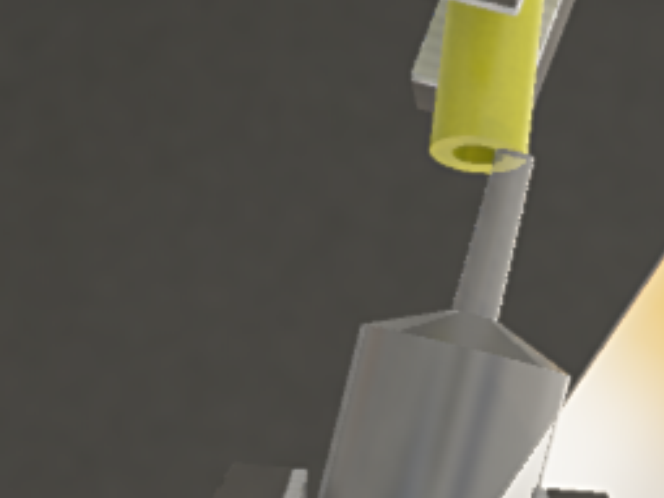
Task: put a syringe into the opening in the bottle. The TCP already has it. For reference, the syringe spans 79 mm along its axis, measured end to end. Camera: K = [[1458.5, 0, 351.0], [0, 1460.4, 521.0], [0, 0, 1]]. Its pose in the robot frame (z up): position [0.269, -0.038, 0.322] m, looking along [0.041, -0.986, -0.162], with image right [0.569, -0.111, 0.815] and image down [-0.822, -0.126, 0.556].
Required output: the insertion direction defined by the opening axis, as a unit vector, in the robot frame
[0.88, 0.00, -0.47]

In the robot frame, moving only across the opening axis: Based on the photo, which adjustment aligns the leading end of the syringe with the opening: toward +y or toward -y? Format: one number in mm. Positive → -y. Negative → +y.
5.5

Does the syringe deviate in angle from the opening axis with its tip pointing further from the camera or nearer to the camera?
nearer

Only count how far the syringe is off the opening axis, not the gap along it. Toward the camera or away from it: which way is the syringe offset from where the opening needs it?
Toward

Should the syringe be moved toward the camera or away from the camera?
away from the camera

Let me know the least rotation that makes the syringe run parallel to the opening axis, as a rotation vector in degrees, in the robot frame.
[-5, 9, -10]
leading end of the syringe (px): (515, 154)
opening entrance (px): (477, 154)
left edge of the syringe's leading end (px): (496, 149)
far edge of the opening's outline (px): (477, 164)
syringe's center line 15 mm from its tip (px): (469, 332)
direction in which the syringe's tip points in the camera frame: [0.24, -0.97, -0.10]
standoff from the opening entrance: 1.8 mm
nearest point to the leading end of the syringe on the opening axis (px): (475, 174)
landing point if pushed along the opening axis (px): (517, 133)
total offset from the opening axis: 6.5 mm
